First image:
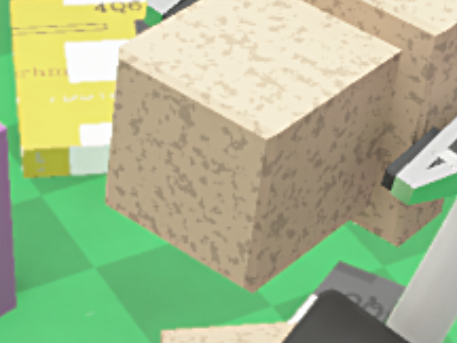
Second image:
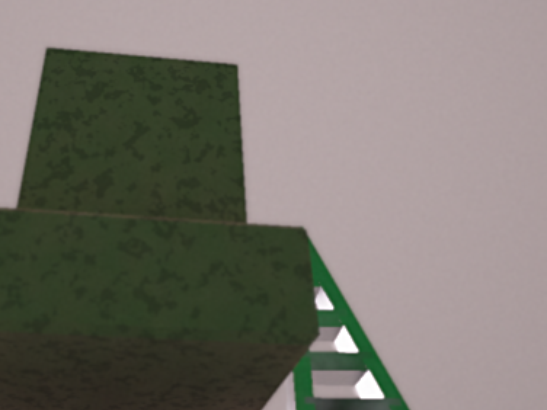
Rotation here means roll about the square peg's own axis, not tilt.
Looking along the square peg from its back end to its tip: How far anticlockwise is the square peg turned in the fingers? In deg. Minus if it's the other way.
-9
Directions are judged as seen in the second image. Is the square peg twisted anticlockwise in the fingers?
no
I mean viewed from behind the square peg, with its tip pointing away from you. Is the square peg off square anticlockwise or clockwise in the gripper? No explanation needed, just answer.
clockwise
